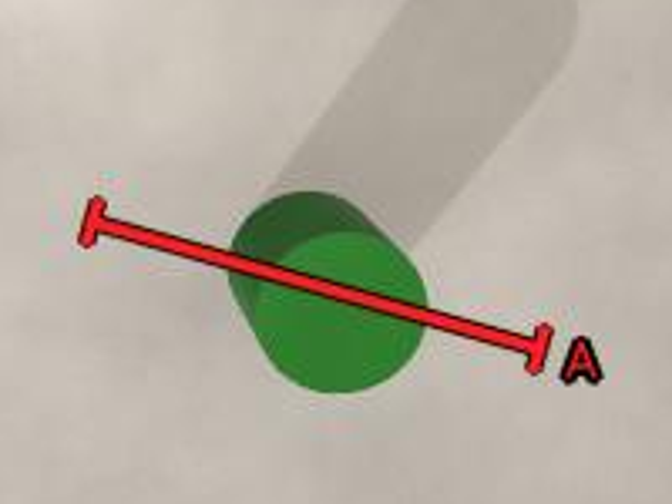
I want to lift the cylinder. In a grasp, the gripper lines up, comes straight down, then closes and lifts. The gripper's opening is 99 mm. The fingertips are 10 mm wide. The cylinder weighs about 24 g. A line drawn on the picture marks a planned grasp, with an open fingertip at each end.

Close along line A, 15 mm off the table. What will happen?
It's held firmly, and lifts cleanly.
